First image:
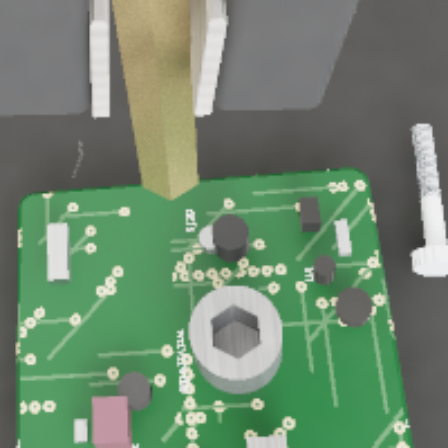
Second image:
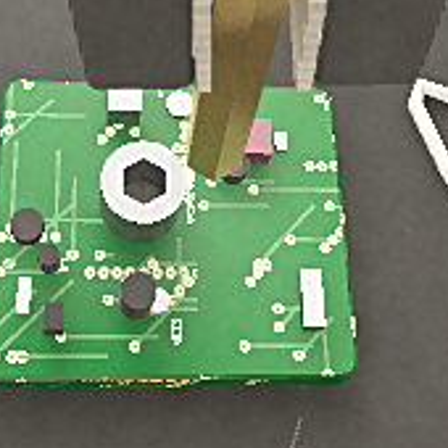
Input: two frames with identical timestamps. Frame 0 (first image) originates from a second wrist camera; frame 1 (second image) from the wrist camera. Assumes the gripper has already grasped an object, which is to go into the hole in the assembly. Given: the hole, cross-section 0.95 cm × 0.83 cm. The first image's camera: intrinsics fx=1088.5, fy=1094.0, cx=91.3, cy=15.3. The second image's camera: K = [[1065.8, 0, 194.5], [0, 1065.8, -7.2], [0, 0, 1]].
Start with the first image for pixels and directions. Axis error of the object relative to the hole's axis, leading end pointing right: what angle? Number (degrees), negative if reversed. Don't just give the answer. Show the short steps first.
Leading end at (169, 172)
30 mm back along its center line: (159, 78)
If it were straight, that would be at (150, 79)
The difference has a component of 9.7 px right
At about 8.18 px/mm, that's 9.7 / 8.18 = 1.2 mm
Its tail end leans asin(1.2 / 30) = 2° that way, so its leading end points left
So: -2

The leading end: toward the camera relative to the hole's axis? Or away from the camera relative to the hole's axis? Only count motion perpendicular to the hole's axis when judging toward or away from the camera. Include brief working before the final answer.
The first image: leading end at (169, 172), hole at (235, 331)
The second image: leading end at (212, 154), hole at (143, 181)
Let g be the gap along the axis, d the offset away from the first image's camera, and s the offset to the right in the first image
s ≈ -6.1 mm
In the first image it looks 22.9 mm out along the axis: 0.24 g + 0.97 d + 0.06 s = 22.9
In the second image it looks 5.8 mm out along the axis: 0.36 g - 0.9 d - 0.24 s = 5.8
Solving: g = 44.5 mm, d = 13.0 mm
So: away

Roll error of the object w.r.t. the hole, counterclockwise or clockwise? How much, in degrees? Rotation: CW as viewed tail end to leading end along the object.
clockwise, 1°
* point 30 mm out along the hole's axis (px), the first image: (229, 281)
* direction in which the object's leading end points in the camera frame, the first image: [0.10, 0.50, 0.86]
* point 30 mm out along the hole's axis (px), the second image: (156, 115)
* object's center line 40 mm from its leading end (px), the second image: (242, 22)
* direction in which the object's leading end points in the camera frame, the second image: [-0.07, 0.51, 0.86]
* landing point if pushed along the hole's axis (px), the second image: (182, 246)
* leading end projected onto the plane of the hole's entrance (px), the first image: (189, 263)

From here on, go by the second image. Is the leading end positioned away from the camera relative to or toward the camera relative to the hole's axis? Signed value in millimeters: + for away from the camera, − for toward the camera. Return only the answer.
-10.4

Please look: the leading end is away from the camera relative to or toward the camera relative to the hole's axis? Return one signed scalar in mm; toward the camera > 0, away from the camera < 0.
10.4

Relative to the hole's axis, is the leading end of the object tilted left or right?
right
